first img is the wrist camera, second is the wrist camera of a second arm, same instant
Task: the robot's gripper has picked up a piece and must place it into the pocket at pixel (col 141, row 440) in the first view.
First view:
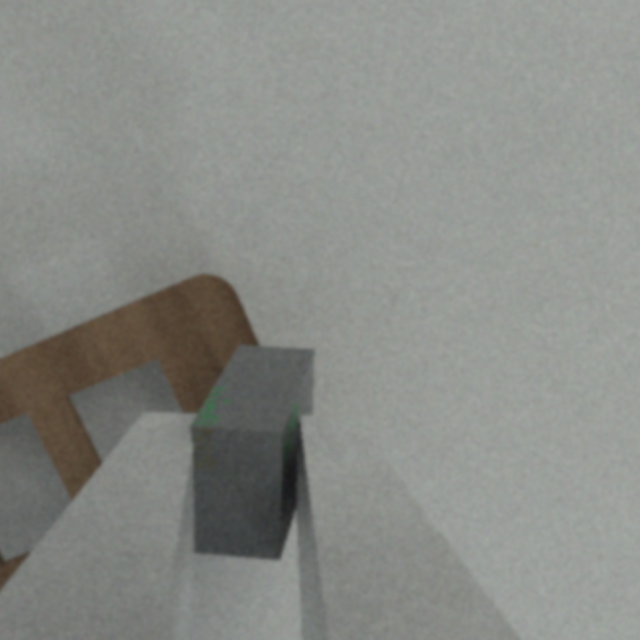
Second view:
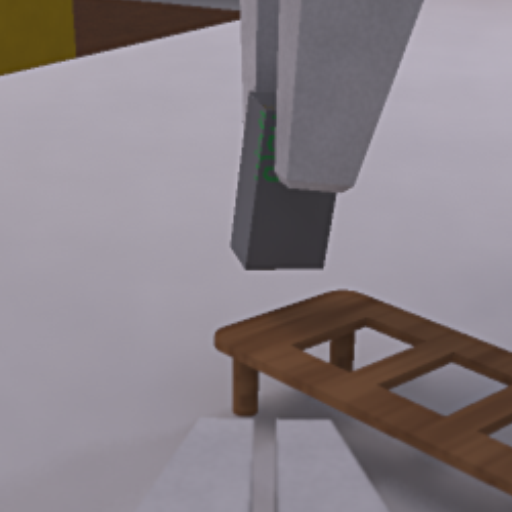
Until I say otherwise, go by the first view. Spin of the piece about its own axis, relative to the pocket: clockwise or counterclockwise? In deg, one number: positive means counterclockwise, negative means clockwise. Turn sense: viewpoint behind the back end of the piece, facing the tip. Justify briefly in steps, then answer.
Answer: Across its tip, its midline runs from [239, 399] to [313, 404]
Matched to the pocket, that would run from [242, 413] to [310, 389]
So it's rolled about 24° clockwise
Answer: -24

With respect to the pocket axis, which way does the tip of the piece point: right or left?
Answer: Right

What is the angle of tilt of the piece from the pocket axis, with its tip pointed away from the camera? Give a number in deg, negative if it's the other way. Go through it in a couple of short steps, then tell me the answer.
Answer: If it were straight, the piece would be seen about 16° from end-on
It's seen about 22° from end-on
Its back end leans 22 - 16 = 6° farther from the camera, so its tip points closer to the camera
Answer: -6

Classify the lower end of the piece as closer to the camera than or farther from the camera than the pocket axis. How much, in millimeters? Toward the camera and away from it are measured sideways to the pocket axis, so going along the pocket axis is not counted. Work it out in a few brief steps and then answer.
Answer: The first view: tip at [276, 401], pocket at [141, 440]
The second view: tip at [276, 258], pocket at [358, 343]
Let g be the gap along the axis, d the offset away from the first view's camera, and s the offset to the right in the first view
s ≈ 16.2 mm
In the first view it looks -12.8 mm out along the axis: 0.34 g + 0.93 d - 0.14 s = -12.8
In the second view it looks 15.1 mm out along the axis: 0.91 g + 0.04 d + 0.4 s = 15.1
Solving: g = 10.1 mm, d = -15.0 mm
Answer: 15.0 mm closer
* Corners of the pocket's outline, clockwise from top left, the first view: [65, 397], [157, 358], [215, 482], [125, 517]
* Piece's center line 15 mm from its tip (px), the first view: [258, 444]
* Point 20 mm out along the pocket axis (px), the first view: [117, 487]
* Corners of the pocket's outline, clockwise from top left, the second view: [290, 345], [367, 316], [426, 341], [349, 372]
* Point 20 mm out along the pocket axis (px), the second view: [365, 236]
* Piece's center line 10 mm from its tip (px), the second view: [283, 208]
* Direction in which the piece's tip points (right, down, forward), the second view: [-0.14, 0.82, 0.55]
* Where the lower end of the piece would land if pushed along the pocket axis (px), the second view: [275, 307]
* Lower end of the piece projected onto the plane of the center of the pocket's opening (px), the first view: [278, 382]
